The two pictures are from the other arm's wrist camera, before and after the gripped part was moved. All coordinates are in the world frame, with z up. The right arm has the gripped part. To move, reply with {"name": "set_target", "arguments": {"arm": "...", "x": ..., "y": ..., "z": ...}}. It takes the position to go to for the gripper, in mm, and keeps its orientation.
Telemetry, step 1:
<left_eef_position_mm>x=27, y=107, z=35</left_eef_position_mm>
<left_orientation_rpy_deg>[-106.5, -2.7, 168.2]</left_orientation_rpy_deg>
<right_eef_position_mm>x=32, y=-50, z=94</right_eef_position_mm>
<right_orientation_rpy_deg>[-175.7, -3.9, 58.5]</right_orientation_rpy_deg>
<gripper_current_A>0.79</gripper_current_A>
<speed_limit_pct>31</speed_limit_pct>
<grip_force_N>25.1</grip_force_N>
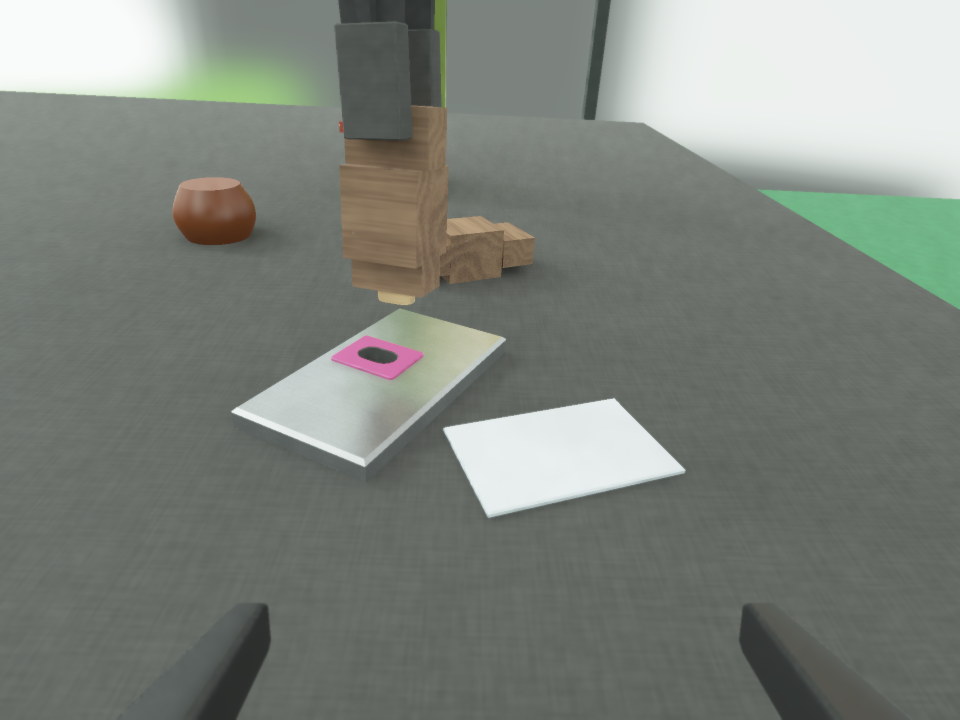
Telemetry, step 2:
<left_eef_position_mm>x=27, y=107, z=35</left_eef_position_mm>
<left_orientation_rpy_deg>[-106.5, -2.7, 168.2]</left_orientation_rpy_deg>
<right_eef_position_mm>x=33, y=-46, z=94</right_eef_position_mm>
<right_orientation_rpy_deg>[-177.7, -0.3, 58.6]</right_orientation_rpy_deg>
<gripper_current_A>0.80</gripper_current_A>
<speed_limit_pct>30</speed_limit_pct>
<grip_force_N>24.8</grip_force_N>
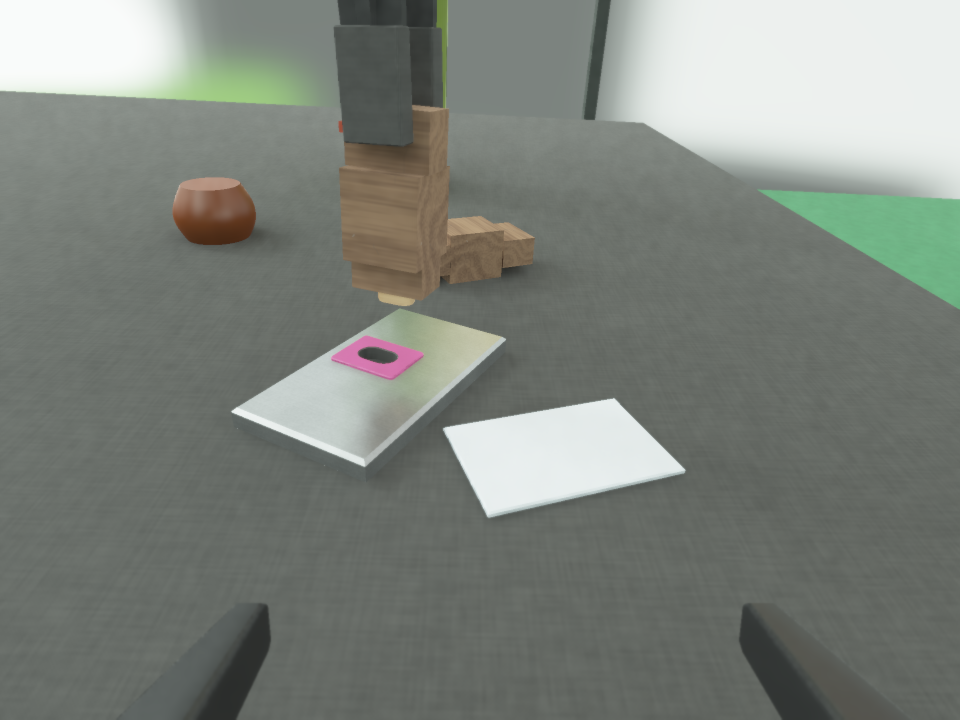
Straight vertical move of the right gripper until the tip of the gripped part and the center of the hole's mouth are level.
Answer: {"name": "set_target", "arguments": {"arm": "right", "x": 33, "y": -46, "z": 71}}
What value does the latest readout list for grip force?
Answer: 24.8 N
